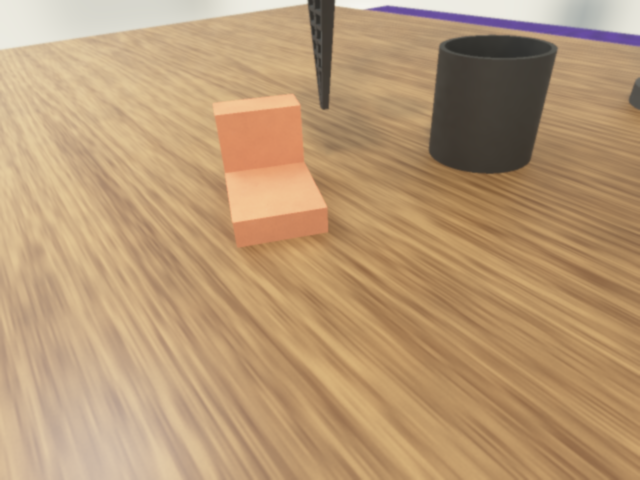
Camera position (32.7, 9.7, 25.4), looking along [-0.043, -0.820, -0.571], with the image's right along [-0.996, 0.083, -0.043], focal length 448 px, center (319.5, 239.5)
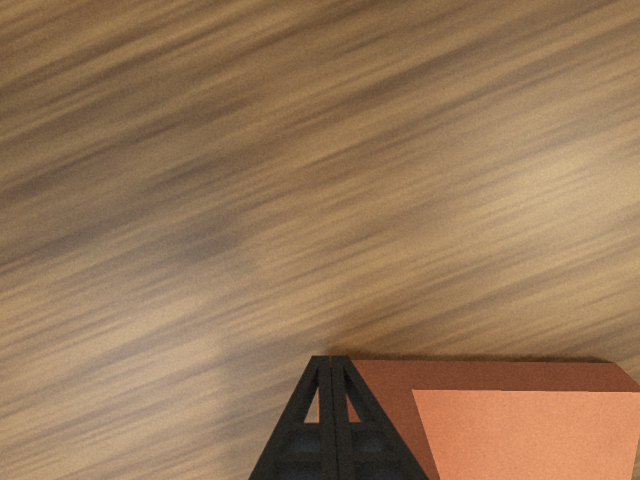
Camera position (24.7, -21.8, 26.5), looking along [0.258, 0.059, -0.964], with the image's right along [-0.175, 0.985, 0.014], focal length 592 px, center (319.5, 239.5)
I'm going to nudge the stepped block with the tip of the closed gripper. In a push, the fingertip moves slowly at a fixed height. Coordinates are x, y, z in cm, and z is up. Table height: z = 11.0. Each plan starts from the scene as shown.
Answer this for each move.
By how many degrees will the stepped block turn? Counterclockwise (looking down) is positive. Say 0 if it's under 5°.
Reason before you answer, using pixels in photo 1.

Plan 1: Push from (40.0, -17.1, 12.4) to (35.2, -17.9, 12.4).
Center of mass: (266, 168)
Path: (183, 179) to (257, 169)
Looking along the push, its line passes 1.2 cm left of the center of mass.
Pushing on the left turns it clockwise.
Answer: -13

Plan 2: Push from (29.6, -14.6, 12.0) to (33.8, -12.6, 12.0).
Center of mass: (266, 168)
Path: (346, 191) to (278, 213)
Looking along the push, its line passes 4.1 cm left of the center of mass.
Pushing on the left turns it clockwise.
Answer: -28

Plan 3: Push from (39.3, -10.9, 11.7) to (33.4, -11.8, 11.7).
Center of mass: (266, 168)
Path: (178, 241) to (286, 223)
Looking along the push, its line passes 5.1 cm right of the center of mass.
Pushing on the right turns it counterclockwise.
Answer: 27

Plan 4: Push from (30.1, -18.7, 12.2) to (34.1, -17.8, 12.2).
Center of mass: (266, 168)
Path: (330, 160) to (272, 170)
Looking along the push, its line passes 0.9 cm right of the center of mass.
Pushing on the right turns it counterclockwise.
Answer: 11

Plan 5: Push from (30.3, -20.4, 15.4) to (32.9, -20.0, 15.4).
Center of mass: (266, 168)
Path: (324, 107) to (285, 112)
Looking along the push, its line passes 2.9 cm right of the center of mass.
Pushing on the right turns it counterclockwise.
Answer: 7
